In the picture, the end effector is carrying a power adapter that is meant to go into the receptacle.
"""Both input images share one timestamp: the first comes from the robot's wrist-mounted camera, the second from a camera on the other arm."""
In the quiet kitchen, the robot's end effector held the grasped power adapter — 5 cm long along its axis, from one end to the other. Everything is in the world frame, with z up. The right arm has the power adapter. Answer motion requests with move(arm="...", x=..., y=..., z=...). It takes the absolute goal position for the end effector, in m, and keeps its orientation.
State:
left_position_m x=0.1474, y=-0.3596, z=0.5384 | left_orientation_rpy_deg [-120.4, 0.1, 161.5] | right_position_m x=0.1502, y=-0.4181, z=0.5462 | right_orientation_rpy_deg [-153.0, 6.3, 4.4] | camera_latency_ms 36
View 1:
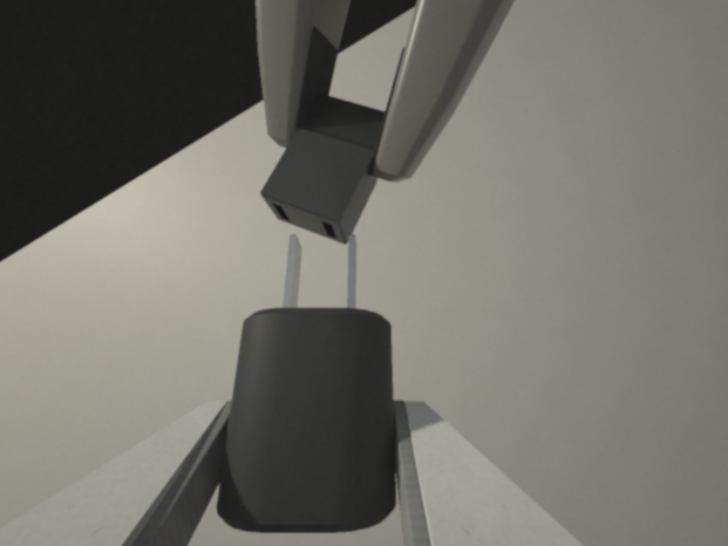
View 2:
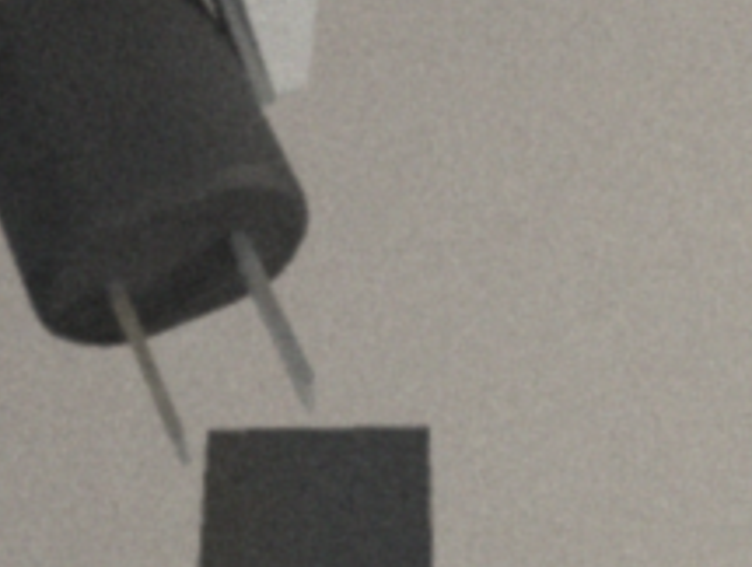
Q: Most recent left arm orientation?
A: [-120.4, 0.1, 161.5]
